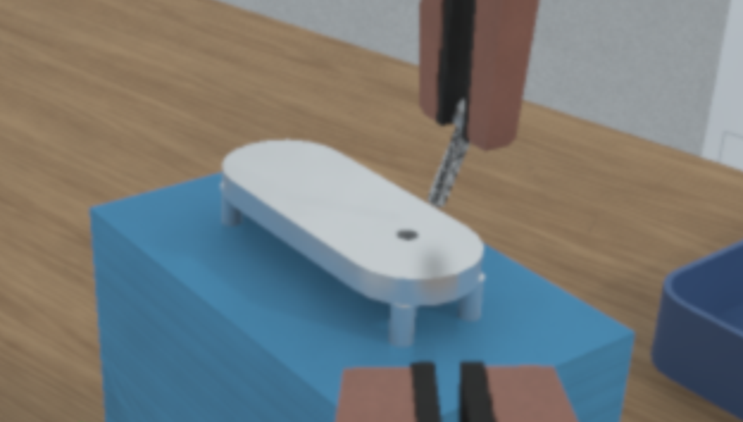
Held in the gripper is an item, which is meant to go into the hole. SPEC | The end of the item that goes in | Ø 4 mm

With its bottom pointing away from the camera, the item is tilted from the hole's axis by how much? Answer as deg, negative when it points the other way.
+18

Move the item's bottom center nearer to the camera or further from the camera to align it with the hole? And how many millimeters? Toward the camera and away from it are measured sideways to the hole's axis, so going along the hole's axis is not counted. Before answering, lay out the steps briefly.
Bottom at (436, 200), hole at (407, 234)
Gap along the axis ≈ 6.2 mm
Pushed straight in, it lands at (434, 227)
Its miss has a component of 9.0 px further from the camera
Scale that way ≈ 2.19 px/mm
Offset = 9.0 / 2.19 = 4.1 mm
=> nearer, 4.1 mm

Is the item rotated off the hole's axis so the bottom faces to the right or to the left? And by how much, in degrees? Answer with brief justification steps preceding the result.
Bottom at (436, 200)
10 mm back along its center line: (450, 166)
If it were straight, that would be at (439, 156)
The difference has a component of 11.0 px to the right
At about 4.92 px/mm, that's 11.0 / 4.92 = 2.2 mm
Its tail end leans asin(2.2 / 10) = 13° that way, so its bottom points to the left
=> left, 13 degrees
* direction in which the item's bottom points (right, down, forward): [-0.23, 0.63, 0.74]
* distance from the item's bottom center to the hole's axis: 6.9 mm
